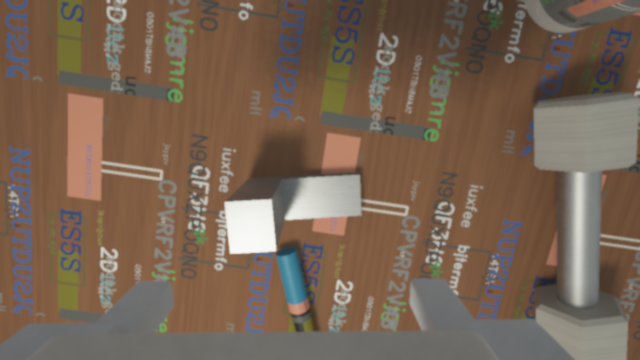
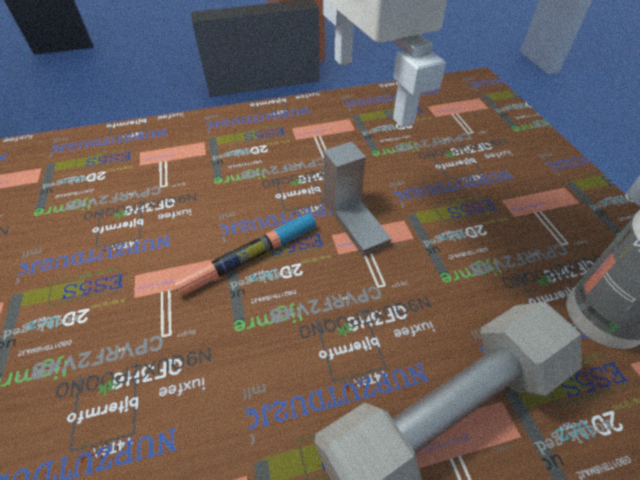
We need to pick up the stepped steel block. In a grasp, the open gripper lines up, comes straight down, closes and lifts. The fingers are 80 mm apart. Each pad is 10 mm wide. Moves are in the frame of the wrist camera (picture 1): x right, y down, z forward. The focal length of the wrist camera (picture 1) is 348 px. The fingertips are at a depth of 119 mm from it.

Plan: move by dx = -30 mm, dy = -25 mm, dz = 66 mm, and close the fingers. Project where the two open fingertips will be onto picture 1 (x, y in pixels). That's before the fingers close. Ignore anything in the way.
(169, 205) and (319, 203)

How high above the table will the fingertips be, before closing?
75 mm

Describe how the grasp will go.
The fingers miss it, and close on air.
